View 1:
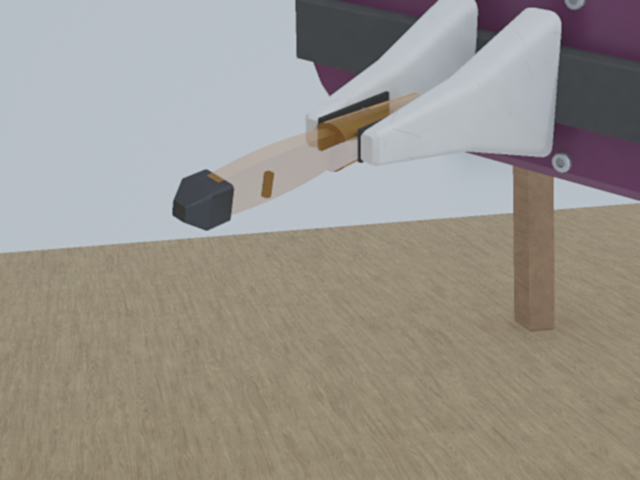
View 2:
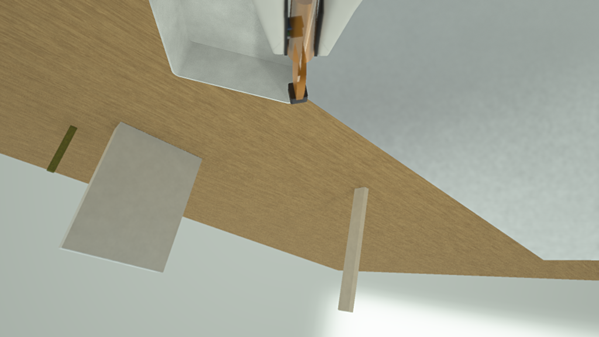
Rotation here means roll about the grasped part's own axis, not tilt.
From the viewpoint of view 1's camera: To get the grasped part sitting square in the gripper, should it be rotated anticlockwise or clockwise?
Anticlockwise
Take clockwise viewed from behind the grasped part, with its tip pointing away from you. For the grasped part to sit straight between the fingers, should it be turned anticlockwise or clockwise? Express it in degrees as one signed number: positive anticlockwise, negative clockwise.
-11
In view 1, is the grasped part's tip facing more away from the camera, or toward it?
Toward
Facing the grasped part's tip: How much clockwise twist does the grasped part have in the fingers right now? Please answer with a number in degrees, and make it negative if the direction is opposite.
11
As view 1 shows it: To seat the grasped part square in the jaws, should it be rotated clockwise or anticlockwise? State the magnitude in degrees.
Anticlockwise, 11°
